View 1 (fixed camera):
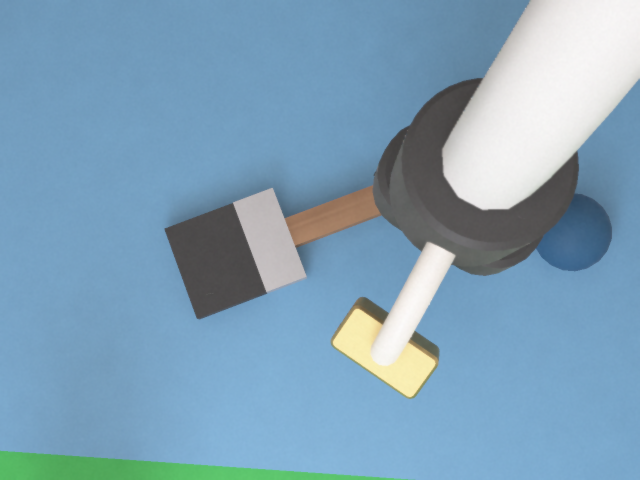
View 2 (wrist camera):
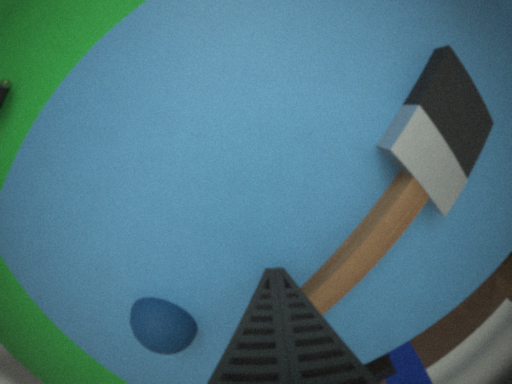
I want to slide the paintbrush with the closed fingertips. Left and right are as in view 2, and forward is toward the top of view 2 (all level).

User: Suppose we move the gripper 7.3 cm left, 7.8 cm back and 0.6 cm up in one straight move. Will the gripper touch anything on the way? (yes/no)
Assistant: yes

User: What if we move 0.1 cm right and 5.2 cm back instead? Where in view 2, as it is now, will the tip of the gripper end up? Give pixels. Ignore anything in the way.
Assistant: (272, 332)

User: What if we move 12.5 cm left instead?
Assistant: (78, 259)

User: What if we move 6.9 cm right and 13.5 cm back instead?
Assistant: (338, 371)

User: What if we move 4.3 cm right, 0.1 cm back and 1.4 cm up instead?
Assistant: (360, 287)

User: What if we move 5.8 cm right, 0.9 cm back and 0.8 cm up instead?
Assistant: (374, 287)
